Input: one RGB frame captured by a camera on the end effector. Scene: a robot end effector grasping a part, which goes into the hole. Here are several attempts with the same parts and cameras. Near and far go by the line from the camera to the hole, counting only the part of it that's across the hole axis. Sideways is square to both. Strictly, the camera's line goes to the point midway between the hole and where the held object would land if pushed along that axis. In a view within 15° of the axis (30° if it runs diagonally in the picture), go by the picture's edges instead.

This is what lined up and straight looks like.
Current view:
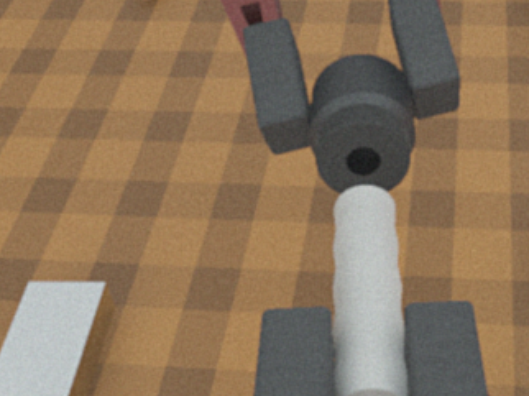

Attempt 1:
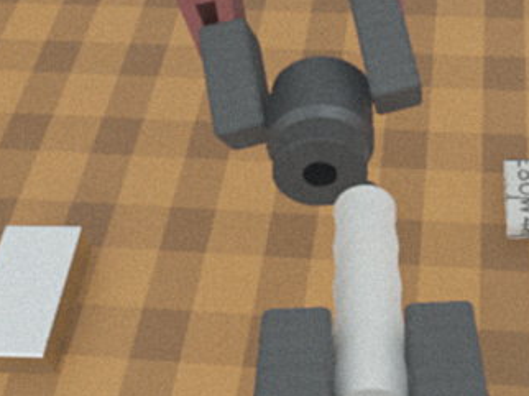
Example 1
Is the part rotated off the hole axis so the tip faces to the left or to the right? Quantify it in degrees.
0 degrees
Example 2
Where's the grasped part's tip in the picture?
[364, 192]
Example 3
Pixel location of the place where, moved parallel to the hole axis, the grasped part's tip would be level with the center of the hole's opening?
[363, 166]

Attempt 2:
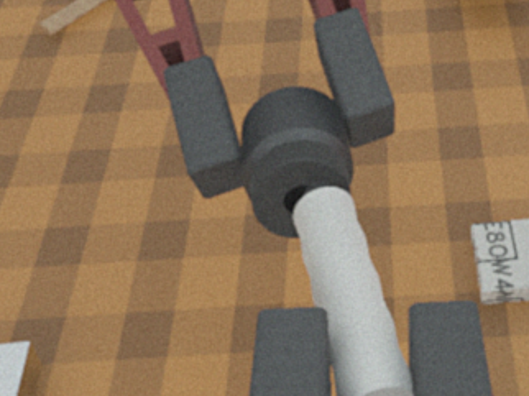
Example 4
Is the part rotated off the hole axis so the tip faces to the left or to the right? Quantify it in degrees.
left, 5 degrees
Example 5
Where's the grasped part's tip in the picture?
[319, 194]
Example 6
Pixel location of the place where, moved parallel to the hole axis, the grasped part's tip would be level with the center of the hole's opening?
[318, 188]

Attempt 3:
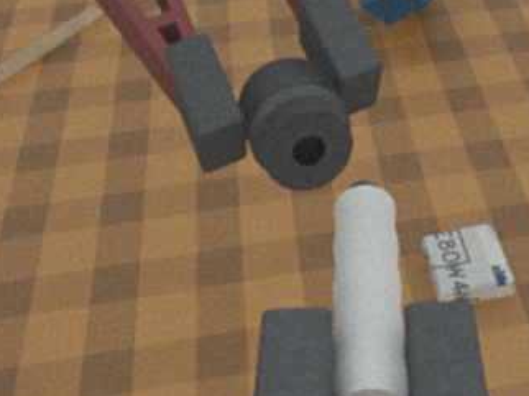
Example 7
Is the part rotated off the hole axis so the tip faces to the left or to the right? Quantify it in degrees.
right, 17 degrees
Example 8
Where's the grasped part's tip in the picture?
[364, 192]
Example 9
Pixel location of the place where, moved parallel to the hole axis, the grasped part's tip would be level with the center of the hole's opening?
[339, 146]

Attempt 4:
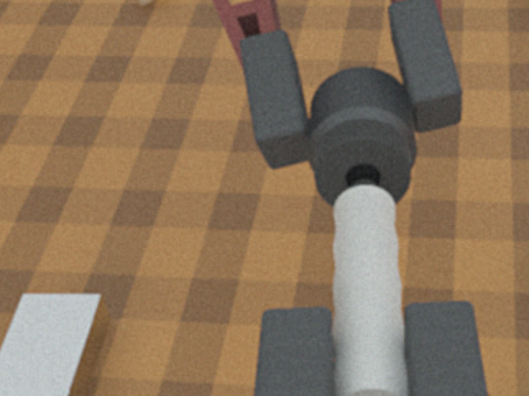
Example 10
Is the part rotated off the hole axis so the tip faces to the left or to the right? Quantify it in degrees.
0 degrees
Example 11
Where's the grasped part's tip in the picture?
[364, 192]
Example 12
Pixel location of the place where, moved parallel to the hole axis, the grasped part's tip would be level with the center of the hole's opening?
[363, 178]
